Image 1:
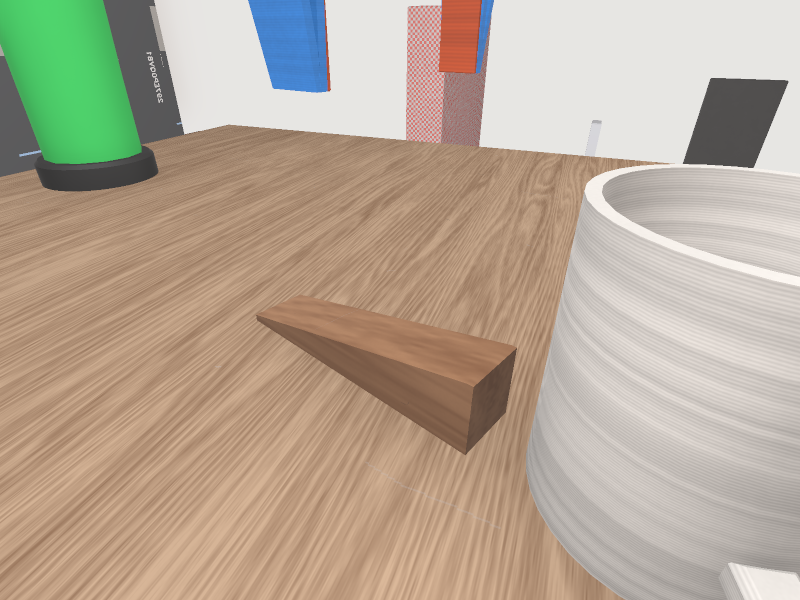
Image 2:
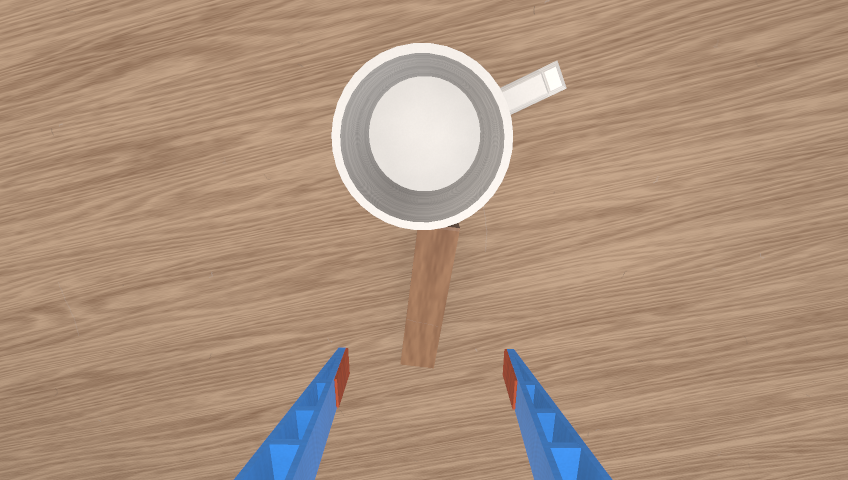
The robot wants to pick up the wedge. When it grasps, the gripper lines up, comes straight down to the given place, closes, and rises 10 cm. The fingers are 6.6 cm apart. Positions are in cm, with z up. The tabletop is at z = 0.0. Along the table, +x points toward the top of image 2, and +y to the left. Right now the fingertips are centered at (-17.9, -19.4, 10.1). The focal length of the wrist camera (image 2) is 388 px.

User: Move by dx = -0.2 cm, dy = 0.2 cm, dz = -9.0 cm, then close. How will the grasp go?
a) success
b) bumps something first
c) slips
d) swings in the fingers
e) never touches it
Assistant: a

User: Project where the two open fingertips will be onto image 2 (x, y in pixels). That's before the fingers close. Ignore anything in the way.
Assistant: (373, 281) and (475, 282)

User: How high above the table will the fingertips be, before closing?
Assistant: 1.1 cm

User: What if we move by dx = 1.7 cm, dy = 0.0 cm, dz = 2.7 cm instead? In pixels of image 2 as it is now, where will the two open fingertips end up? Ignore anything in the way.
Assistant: (331, 364) and (520, 366)

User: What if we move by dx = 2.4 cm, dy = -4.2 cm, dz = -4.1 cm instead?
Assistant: (445, 274) and (575, 275)

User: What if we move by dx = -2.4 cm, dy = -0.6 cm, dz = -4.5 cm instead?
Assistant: (377, 351) and (496, 352)

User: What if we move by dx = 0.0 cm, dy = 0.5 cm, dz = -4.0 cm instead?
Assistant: (354, 315) and (479, 316)

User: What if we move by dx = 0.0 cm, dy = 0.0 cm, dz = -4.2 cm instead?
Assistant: (364, 313) and (488, 314)

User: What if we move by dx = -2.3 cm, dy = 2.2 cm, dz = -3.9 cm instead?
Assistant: (325, 354) and (446, 355)

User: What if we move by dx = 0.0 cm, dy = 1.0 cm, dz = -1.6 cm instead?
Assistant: (335, 340) and (476, 341)
